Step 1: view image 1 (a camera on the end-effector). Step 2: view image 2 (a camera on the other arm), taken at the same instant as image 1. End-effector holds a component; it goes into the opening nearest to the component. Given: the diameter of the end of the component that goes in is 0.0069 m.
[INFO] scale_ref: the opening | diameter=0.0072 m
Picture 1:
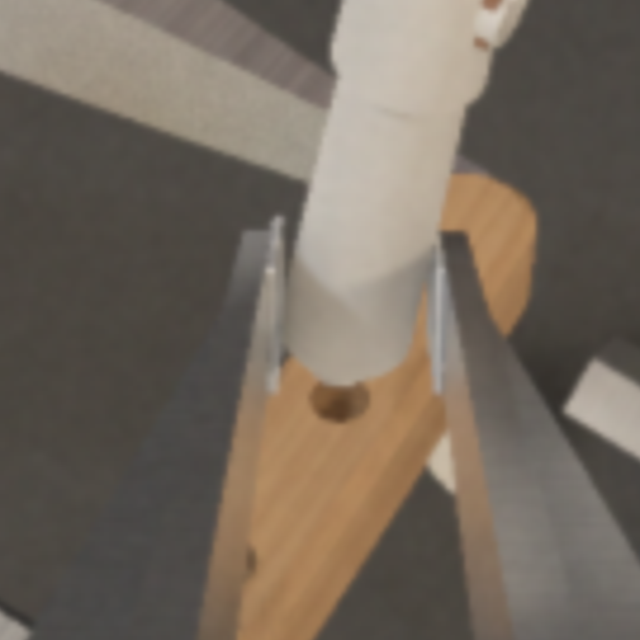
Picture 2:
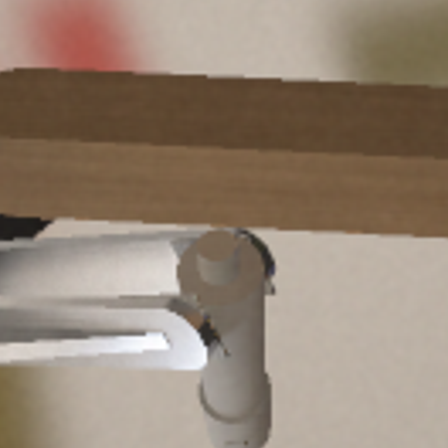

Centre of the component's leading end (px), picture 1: (336, 362)
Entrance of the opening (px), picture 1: (339, 398)
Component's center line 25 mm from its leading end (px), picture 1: (373, 211)
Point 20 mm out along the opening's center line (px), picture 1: (338, 290)
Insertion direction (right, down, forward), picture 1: [0.00, 0.74, 0.67]
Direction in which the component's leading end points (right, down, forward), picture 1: [-0.16, 0.74, 0.66]
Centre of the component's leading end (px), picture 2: (216, 244)
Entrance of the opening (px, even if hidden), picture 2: (241, 196)
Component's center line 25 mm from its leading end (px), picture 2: (227, 331)
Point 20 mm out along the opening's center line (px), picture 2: (237, 287)
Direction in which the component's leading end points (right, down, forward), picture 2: [-0.06, -0.75, -0.66]
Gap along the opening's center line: 1.2 cm
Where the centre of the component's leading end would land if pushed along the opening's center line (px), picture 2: (217, 187)
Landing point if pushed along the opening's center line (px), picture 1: (337, 426)
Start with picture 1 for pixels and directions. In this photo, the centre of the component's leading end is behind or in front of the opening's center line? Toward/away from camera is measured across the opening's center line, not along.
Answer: In front
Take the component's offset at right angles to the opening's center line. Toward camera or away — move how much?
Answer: 4 mm away from the camera.
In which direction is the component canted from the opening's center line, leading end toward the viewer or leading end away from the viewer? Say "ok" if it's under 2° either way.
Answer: ok
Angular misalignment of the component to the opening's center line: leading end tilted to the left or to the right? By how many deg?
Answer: 9° left
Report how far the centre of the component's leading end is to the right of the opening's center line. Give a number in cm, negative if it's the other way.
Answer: 0.0
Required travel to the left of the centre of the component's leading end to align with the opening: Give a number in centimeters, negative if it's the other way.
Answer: 0.0
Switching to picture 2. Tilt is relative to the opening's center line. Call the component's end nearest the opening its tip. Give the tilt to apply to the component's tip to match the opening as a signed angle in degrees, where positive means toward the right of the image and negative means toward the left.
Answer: +5°
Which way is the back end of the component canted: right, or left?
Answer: It's canted right.
